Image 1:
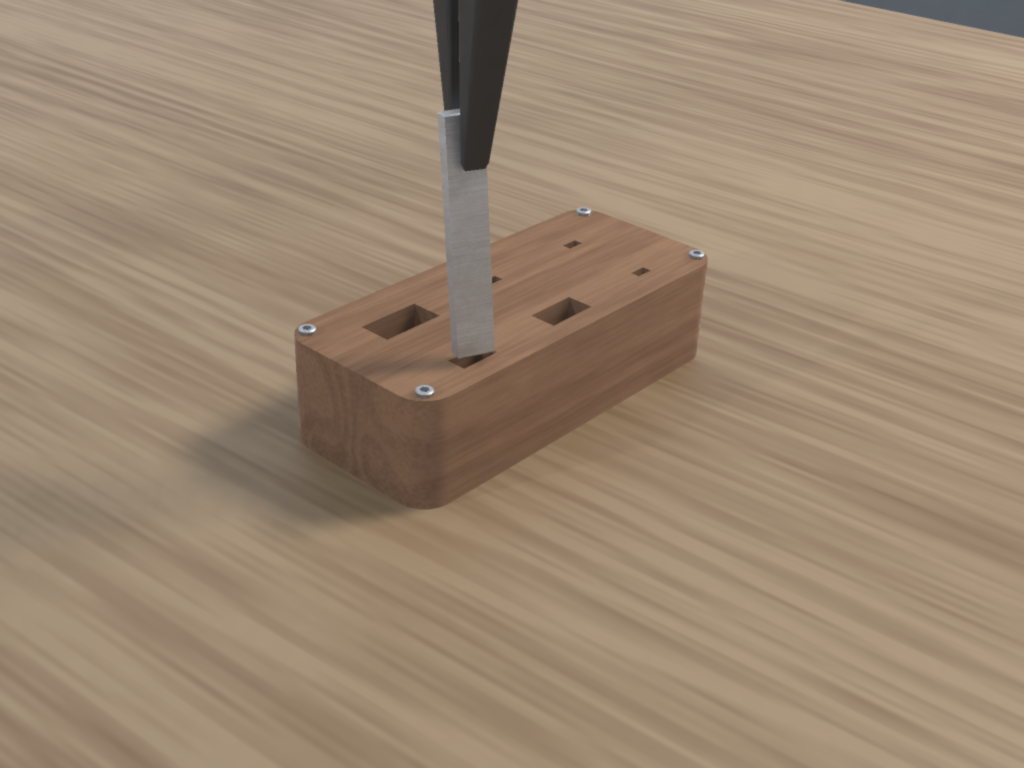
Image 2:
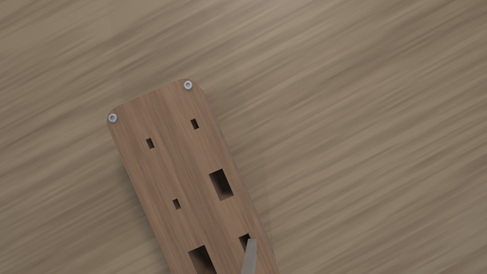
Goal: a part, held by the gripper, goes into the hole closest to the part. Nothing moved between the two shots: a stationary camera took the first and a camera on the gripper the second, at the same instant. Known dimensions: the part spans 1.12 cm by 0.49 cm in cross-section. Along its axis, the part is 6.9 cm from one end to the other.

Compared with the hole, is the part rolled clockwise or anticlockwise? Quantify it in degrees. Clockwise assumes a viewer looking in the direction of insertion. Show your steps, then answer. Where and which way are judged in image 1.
Across its tip, its midline runs from [455, 356] to [491, 348]
Matched to the hole, that would run from [459, 359] to [486, 346]
So it's rolled about 24° clockwise
So: 24 deg clockwise
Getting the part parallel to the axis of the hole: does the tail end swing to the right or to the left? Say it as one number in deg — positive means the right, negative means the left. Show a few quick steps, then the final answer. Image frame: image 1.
Tip at [473, 352]
50 mm back along its center line: [464, 182]
If it were straight, that would be at [477, 187]
The difference has a component of 12.8 px to the left
At about 3.78 px/mm, that's 12.8 / 3.78 = 3.4 mm
Its tail end leans asin(3.4 / 50) = 4° that way, so its tip points to the right
So: 4
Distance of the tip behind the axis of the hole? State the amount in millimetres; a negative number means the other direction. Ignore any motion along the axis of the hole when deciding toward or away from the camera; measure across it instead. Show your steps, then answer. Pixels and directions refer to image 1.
Image 1: tip at [473, 352], hole at [471, 355]
Image 2: tip at [252, 248], hole at [247, 245]
Let g be the gap along the axis, d the offset away from image 1's camera, and s the offset to the right in image 1
s ≈ 0.5 mm
In image 1 it looks 0.9 mm out along the axis: 0.87 g + 0.49 d = 0.9
In image 2 it looks 2.7 mm across the axis (right is positive): -0.89 d + 0.45 s = 2.7
Solving: g = 2.6 mm, d = -2.8 mm
So: -2.8
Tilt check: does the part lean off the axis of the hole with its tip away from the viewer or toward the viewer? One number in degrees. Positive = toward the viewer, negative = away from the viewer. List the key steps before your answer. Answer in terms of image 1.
Tip at [473, 352]
50 mm back along its center line: [464, 182]
If it were straight, that would be at [477, 187]
The difference has a component of 5.8 px away from the viewer
At about 1.44 px/mm, that's 5.8 / 1.44 = 4.0 mm
Its tail end leans asin(4.0 / 50) = 5° that way, so its tip points toward the viewer
So: 5
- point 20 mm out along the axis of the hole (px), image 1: [472, 293]
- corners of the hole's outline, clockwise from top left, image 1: [447, 359], [478, 344], [494, 352], [464, 367]
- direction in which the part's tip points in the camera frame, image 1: [0.03, 0.90, 0.44]
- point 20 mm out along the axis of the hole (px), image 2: [248, 258]
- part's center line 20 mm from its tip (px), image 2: [250, 262]
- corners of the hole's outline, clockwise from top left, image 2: [238, 237], [248, 233], [256, 253], [247, 257]
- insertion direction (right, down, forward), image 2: [0.00, -0.01, 1.00]
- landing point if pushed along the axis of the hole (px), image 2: [252, 246]
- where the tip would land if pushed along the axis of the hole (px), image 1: [473, 360]
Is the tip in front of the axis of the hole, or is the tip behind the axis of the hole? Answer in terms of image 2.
behind
